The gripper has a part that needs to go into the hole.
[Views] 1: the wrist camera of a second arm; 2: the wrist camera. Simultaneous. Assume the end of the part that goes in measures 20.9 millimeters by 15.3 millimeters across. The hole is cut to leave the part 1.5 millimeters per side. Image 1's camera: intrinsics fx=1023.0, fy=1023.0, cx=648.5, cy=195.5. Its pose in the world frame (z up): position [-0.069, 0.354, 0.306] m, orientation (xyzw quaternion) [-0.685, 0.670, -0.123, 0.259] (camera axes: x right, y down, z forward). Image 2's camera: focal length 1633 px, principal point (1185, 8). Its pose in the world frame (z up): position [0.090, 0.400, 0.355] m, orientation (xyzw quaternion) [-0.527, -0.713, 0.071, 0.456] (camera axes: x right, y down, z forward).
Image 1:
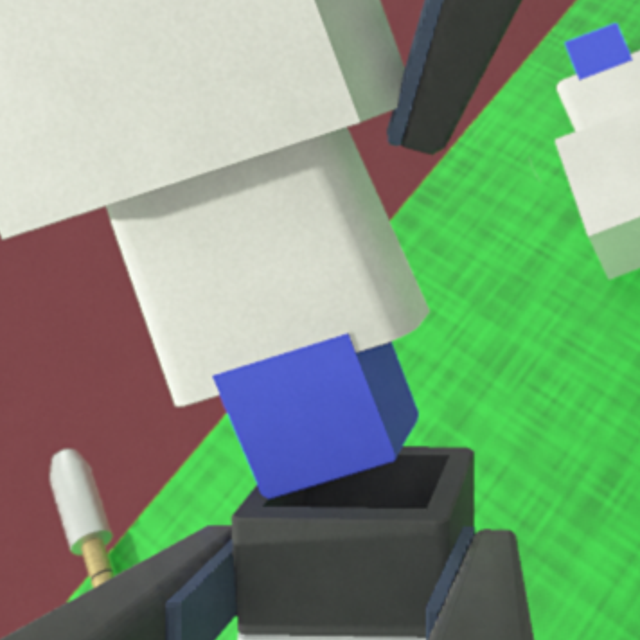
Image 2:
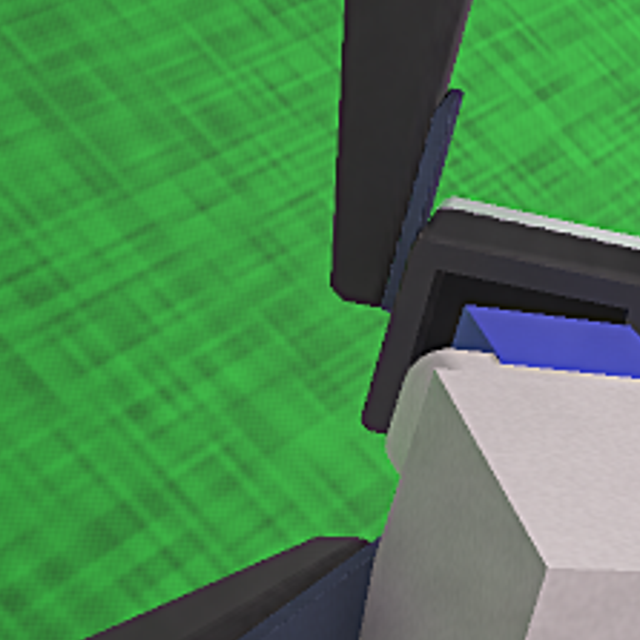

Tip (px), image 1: (346, 458)
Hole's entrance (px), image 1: (361, 479)
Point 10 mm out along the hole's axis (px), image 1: (359, 418)
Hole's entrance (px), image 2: (514, 357)
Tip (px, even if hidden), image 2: (529, 370)
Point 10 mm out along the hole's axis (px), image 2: (505, 382)
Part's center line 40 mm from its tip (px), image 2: (623, 504)
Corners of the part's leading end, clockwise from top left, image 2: (466, 305), (623, 325), (589, 432), (430, 418)
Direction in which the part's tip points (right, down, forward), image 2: [-0.57, -0.18, 0.80]
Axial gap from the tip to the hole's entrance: 3.4 mm
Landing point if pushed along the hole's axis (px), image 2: (532, 362)
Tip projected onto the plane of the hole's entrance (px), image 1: (346, 478)

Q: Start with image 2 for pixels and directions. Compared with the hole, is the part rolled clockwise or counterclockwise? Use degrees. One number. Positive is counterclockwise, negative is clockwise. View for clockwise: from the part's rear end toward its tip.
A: -1

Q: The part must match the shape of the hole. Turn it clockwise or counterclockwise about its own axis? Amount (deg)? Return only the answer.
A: Counterclockwise, 1°

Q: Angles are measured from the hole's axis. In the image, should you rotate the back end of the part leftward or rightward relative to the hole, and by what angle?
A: Leftward, 19°

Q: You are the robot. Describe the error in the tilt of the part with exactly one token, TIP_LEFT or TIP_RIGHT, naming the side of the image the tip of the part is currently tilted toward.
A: TIP_LEFT

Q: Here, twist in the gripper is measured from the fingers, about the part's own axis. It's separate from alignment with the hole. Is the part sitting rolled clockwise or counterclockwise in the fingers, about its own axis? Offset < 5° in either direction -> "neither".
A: Clockwise

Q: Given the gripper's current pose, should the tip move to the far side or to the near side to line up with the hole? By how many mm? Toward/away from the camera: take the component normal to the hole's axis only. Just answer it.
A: Near side, 0.1 mm

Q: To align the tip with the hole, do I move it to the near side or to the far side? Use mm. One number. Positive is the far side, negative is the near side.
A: -0.1
